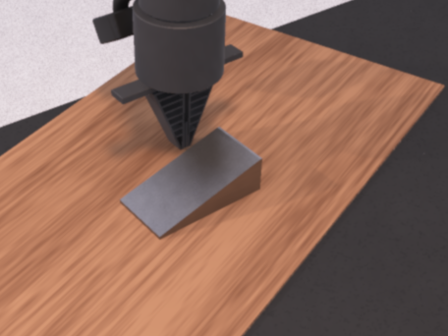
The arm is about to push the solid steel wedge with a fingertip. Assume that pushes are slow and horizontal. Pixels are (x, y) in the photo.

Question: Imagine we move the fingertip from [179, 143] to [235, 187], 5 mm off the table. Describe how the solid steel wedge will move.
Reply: It slides, and turns clockwise by about 30° (seen from above).
